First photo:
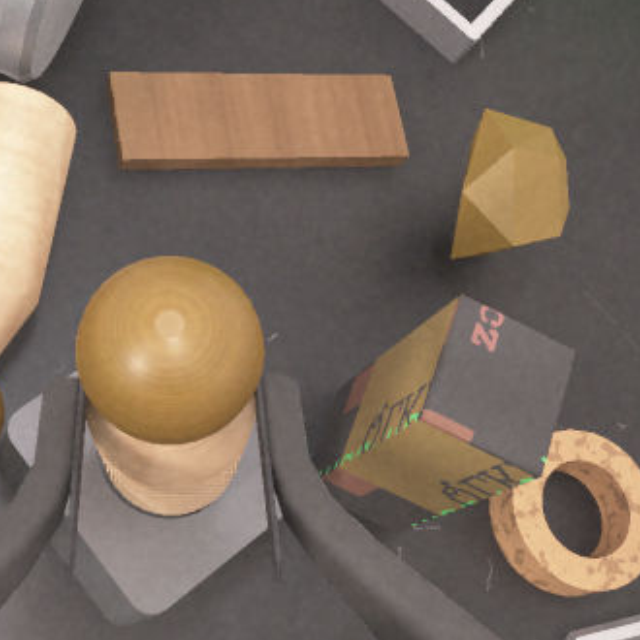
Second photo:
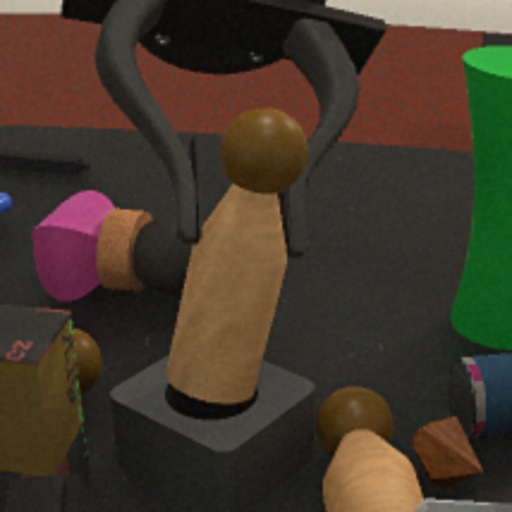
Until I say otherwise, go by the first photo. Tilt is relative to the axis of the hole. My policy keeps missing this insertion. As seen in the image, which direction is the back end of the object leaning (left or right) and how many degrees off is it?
Left, 14 degrees
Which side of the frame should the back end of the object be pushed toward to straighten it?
Right
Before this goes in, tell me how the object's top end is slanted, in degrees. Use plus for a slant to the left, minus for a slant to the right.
+14°
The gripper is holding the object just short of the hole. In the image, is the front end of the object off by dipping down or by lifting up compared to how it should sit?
up
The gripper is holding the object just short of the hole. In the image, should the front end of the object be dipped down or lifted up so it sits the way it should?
down
